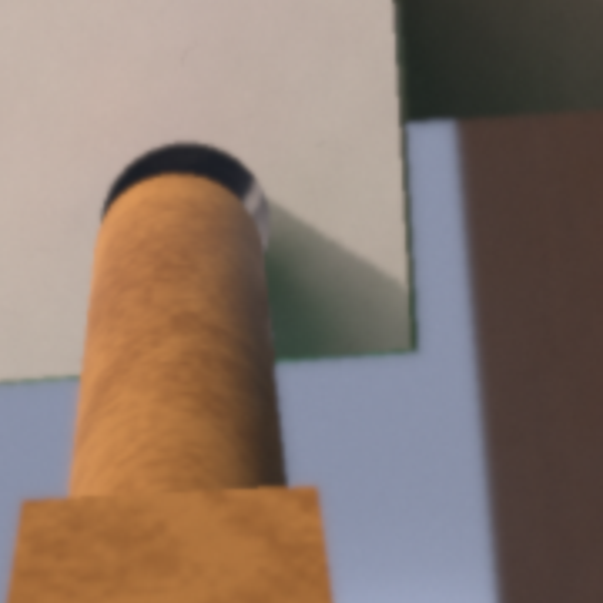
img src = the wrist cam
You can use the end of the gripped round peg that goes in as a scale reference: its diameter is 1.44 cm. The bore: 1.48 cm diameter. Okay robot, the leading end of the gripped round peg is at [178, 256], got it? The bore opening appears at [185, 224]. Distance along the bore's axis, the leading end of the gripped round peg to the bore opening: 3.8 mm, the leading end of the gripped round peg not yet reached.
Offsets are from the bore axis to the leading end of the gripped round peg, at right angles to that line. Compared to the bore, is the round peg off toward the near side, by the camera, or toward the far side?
Toward the far side, 1.1 mm.
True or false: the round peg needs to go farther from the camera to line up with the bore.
False
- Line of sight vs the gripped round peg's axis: 24°
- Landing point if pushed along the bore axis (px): [176, 238]
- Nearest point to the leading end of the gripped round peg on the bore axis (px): [188, 242]
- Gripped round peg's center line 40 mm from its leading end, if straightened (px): [214, 521]
